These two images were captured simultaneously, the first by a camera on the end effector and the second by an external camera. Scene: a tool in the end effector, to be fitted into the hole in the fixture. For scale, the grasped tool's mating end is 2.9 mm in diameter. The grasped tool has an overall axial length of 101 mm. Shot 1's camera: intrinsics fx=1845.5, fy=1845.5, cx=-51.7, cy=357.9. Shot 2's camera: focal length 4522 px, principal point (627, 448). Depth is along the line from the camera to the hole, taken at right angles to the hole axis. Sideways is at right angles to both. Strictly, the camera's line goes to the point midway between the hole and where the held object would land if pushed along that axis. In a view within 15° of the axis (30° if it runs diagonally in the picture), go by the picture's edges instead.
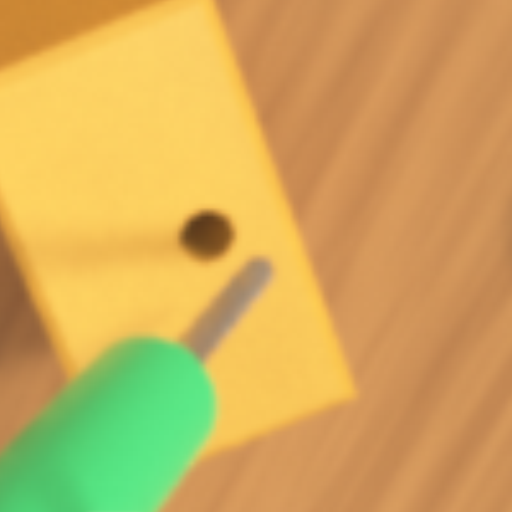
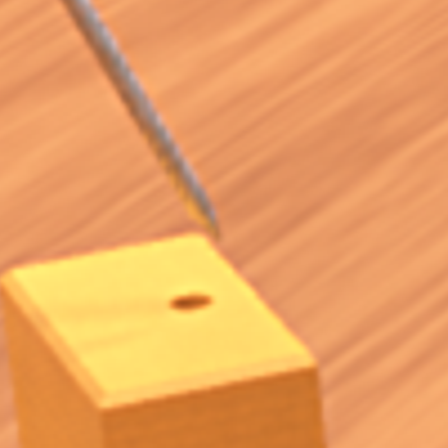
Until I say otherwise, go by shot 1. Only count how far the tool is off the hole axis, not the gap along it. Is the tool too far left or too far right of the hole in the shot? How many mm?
Right, 3.7 mm
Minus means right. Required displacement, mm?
3.7 mm
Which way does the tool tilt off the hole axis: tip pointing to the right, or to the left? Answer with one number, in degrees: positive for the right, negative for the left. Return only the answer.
+19
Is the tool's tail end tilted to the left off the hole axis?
yes
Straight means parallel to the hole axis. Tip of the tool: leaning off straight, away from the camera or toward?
Away
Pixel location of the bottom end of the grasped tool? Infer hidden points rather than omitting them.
(268, 259)
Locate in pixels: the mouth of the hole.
(207, 236)
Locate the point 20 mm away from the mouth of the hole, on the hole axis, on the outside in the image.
(252, 313)
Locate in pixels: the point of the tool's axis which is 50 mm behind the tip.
(108, 450)
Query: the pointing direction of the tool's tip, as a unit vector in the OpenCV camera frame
[0.37, -0.31, 0.88]
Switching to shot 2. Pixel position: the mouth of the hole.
(190, 302)
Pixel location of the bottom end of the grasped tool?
(220, 240)
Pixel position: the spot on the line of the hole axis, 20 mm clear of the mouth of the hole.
(173, 143)
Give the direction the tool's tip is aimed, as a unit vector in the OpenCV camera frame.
[0.48, 0.83, 0.29]
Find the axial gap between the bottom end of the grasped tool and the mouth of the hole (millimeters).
7.5 mm
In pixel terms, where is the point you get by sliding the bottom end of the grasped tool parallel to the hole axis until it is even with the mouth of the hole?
(226, 300)
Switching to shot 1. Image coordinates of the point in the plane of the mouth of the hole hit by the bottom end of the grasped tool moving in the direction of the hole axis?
(250, 233)
